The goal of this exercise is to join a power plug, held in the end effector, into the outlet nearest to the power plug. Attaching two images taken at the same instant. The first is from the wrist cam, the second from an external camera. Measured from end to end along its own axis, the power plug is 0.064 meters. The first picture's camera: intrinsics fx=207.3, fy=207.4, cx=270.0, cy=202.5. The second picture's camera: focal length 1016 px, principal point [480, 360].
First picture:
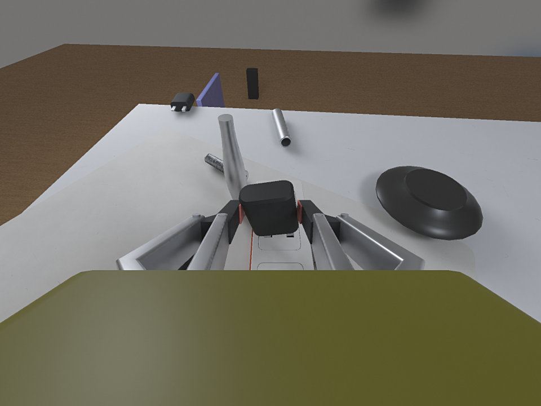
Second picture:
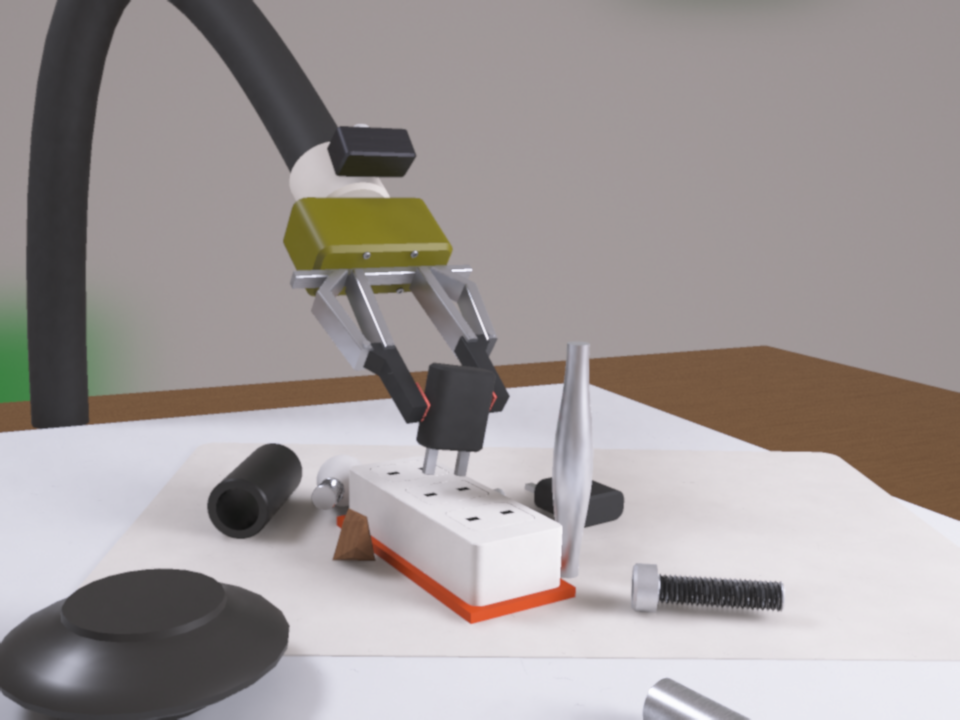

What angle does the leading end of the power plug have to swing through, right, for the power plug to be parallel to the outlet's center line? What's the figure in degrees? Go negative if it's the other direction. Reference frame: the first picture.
-11

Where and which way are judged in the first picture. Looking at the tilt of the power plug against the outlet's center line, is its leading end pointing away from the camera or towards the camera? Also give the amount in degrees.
away, 1 degree

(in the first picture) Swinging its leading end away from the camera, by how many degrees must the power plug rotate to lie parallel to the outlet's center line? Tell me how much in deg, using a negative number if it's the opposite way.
-1

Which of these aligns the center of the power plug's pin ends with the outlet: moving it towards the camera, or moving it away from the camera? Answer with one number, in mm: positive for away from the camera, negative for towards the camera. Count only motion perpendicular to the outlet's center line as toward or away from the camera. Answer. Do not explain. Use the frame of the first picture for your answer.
5

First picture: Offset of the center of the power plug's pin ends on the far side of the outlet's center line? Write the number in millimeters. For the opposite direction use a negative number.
-5

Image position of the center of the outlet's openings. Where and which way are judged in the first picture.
[279, 235]

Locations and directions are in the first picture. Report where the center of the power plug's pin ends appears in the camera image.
[278, 235]

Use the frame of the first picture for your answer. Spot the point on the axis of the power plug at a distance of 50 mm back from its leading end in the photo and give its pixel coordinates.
[268, 202]

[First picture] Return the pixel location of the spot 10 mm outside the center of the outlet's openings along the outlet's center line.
[279, 229]

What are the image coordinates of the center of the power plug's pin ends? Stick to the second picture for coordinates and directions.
[443, 474]

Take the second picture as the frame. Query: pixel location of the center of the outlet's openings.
[447, 491]

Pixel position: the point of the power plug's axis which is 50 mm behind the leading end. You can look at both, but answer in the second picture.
[459, 391]

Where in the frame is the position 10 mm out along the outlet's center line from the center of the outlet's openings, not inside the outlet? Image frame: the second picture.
[447, 475]

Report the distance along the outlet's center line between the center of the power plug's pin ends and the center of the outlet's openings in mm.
9 mm

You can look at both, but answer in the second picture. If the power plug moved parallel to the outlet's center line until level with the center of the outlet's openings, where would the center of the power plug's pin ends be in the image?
[443, 489]

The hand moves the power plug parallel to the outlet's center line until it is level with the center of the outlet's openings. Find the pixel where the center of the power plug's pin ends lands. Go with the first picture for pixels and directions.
[278, 239]
